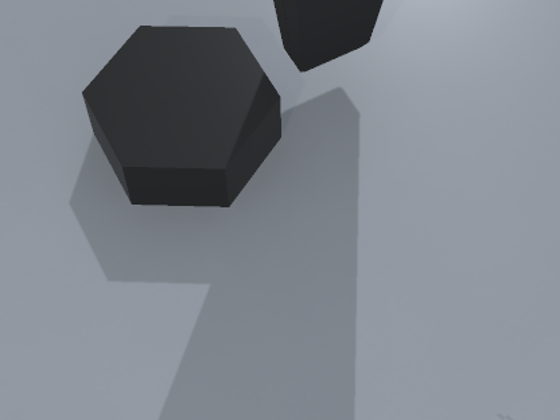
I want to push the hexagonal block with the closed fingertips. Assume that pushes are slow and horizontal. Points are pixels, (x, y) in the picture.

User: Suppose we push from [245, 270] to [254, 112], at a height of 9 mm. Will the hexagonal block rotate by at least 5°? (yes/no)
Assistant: yes
